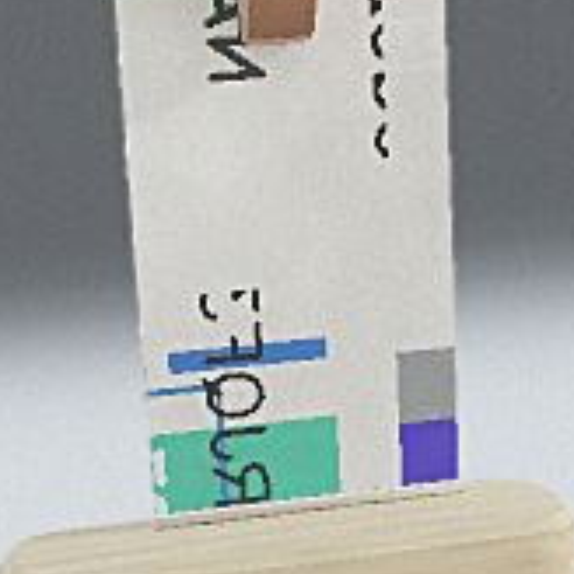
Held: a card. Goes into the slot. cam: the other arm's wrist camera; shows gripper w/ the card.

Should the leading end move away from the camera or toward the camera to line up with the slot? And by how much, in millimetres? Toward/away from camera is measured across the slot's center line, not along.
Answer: Unclear from this view: probably between 6.0 mm toward and 4.0 mm away. A closer look or another angle would help.
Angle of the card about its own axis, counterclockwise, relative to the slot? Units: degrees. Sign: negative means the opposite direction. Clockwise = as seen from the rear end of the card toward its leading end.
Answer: 0
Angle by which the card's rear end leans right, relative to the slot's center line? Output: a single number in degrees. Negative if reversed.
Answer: 0
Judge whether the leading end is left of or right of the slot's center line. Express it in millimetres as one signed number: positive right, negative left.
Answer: 0.0
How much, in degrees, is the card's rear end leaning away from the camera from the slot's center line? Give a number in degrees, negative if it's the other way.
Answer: 0
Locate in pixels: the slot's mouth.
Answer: (309, 510)
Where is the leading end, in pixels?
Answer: (309, 497)
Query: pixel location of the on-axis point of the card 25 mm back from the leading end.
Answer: (301, 353)
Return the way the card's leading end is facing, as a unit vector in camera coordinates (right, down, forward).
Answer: [0.07, 0.96, 0.27]
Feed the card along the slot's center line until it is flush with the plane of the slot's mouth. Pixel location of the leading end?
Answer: (309, 510)
